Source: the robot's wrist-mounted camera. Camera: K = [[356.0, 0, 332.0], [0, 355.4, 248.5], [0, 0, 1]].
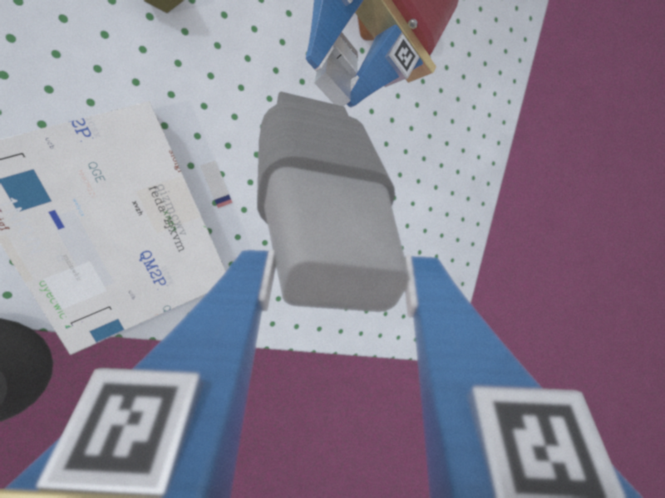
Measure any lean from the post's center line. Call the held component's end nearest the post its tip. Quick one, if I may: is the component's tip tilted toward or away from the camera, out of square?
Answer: Away
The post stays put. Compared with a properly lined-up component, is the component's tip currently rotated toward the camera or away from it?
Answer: The tip is rotated 8° away from the camera.
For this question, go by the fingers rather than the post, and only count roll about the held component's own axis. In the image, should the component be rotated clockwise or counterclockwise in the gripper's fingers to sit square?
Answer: counterclockwise
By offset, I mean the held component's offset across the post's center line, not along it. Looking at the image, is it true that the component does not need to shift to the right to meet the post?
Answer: No
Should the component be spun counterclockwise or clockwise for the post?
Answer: Clockwise
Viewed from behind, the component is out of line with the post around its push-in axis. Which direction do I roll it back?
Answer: Clockwise
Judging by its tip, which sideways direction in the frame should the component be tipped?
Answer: Right
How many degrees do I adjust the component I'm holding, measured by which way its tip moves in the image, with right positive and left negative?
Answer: 9°
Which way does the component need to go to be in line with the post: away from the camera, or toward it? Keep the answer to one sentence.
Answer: It needs to go away from the camera.
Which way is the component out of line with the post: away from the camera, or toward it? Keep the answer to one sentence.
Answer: It is out of line toward the camera.
